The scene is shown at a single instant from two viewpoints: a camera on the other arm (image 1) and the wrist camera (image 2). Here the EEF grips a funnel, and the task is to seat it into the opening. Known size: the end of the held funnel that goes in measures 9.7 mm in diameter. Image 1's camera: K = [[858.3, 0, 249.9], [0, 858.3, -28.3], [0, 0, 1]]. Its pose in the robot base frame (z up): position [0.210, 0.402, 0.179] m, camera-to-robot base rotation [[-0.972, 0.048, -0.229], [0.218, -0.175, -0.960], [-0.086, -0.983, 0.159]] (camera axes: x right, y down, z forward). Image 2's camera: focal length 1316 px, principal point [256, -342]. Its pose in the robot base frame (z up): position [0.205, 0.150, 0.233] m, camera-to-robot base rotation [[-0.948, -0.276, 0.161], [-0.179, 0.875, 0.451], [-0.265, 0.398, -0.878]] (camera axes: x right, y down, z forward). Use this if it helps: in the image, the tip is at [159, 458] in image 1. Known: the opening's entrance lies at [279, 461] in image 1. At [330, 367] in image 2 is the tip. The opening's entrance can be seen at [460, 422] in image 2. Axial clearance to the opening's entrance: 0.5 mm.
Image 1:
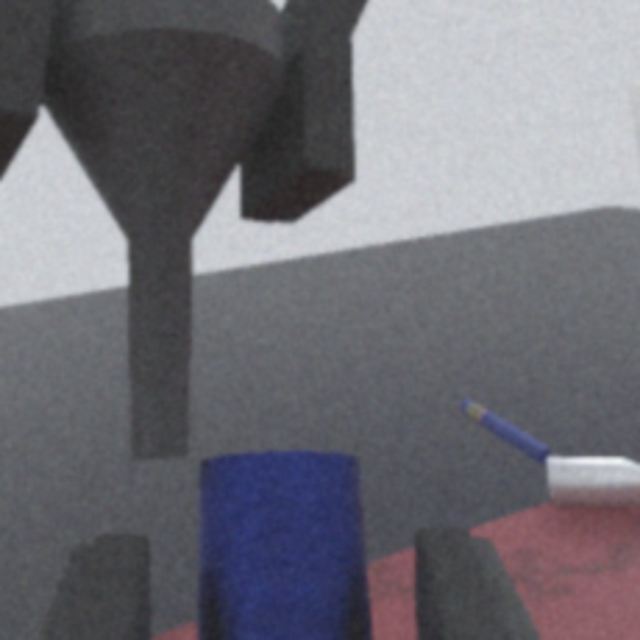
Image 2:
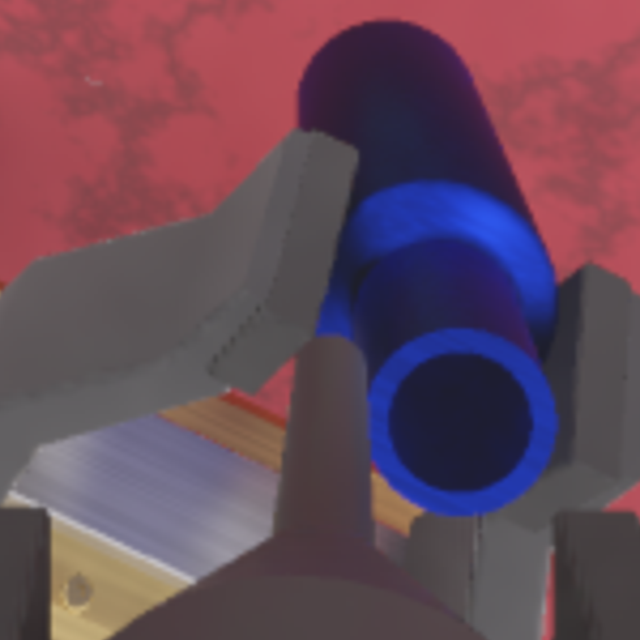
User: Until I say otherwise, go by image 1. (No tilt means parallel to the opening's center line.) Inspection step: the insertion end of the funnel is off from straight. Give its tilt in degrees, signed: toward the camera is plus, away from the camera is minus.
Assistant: -5°
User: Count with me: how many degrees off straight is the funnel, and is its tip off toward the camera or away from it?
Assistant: 5 degrees, away from the camera.
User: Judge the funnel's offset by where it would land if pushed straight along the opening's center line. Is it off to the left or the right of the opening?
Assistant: left
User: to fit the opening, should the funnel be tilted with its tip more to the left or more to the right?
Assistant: left
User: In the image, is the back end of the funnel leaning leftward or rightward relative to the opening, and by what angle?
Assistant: Leftward, 2°
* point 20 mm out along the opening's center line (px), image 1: [274, 302]
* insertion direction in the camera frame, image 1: [0.01, 0.81, -0.58]
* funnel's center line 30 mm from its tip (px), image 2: [321, 588]
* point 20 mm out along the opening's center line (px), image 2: [490, 552]
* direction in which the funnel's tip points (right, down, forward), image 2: [0.08, -0.10, 0.99]
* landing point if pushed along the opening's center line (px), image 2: [330, 364]
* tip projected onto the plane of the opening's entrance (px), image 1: [159, 463]
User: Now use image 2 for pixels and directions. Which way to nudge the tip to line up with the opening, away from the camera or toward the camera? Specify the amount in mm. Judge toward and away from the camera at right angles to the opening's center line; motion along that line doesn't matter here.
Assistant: away, 8.5 mm
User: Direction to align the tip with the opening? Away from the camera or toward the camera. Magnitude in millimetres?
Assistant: away, 8.5 mm
